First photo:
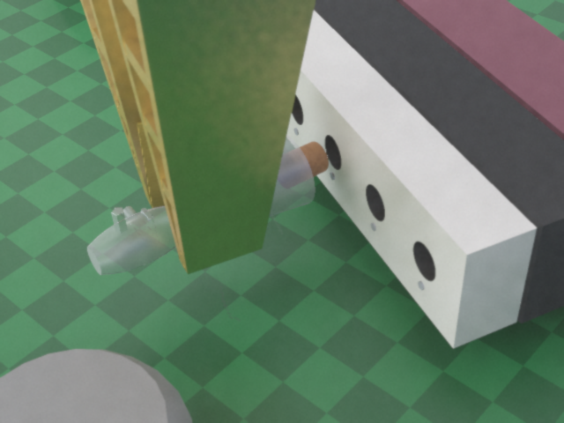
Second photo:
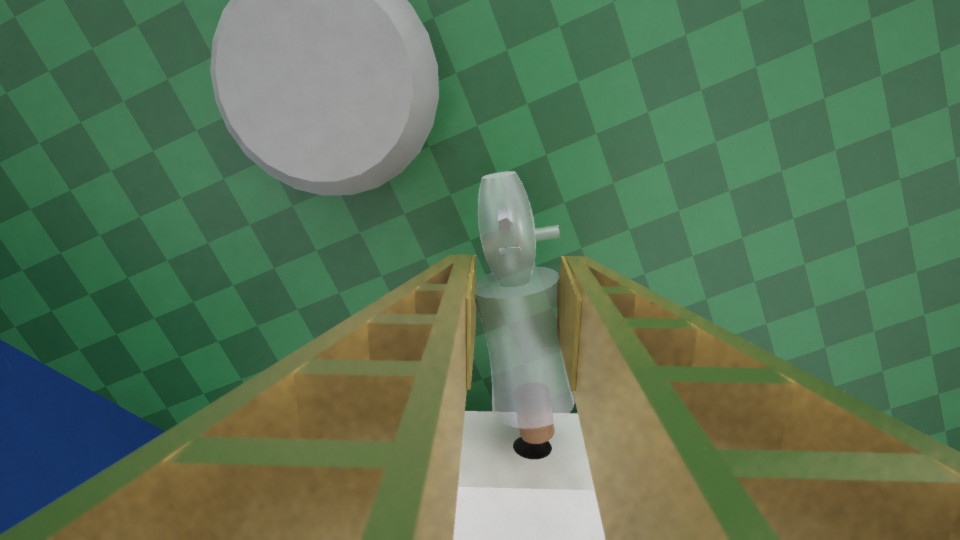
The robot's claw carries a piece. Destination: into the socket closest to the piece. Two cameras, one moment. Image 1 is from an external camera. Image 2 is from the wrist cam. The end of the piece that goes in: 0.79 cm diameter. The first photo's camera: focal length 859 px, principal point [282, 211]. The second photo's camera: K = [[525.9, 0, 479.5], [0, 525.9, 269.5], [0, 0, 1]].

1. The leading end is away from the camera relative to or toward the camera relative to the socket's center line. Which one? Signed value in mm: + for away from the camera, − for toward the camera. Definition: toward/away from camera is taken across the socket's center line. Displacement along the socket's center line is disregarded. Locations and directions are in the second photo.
1
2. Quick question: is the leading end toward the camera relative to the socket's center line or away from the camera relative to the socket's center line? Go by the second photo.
away
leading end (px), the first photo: [319, 156]
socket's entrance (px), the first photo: [333, 152]
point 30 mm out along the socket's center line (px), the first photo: [217, 190]
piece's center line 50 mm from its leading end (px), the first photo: [133, 242]
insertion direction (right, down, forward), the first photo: [0.91, -0.31, 0.29]
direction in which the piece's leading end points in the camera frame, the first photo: [0.83, -0.40, 0.40]
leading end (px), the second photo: [537, 433]
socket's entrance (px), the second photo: [532, 446]
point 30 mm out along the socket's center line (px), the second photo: [537, 326]
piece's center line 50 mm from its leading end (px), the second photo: [505, 221]
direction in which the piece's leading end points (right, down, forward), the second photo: [0.16, 0.94, 0.30]
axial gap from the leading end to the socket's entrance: 3 mm
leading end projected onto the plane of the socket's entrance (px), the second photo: [536, 445]
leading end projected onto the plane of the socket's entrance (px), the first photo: [330, 152]
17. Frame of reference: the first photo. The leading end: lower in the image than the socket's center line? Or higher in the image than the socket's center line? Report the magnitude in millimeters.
0 mm
